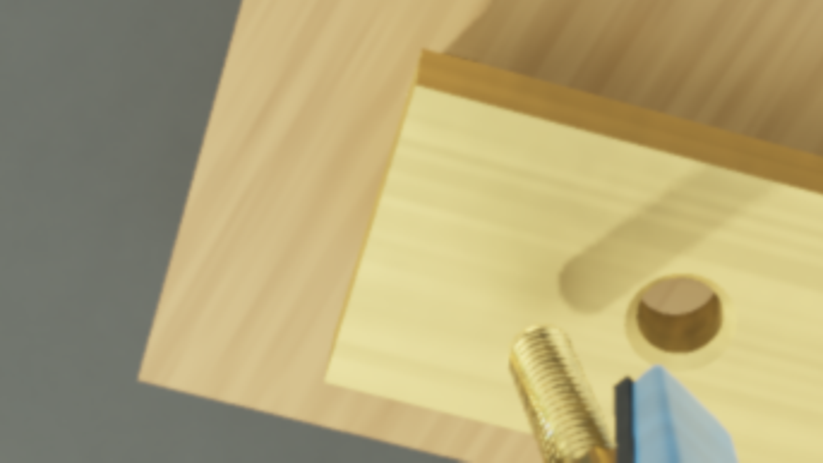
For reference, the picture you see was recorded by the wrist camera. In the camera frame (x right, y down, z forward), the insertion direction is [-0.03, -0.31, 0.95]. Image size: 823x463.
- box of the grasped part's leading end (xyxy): [506, 323, 571, 382]
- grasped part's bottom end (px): [539, 352]
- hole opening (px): [680, 322]
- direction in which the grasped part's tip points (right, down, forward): [-0.25, -0.28, 0.93]
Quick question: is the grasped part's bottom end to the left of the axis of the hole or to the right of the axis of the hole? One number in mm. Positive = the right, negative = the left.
-10.5
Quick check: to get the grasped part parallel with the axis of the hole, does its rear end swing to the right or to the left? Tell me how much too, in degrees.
13° left
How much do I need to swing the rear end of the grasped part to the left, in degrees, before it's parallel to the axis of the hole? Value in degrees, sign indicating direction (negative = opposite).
13
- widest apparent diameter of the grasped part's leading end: 67 px
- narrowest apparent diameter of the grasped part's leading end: 56 px
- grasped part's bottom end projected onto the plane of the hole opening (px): [539, 325]
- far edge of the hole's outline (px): [682, 360]
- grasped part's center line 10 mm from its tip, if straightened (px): [537, 437]
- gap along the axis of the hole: 3.6 mm
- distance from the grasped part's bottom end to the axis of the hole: 10.5 mm
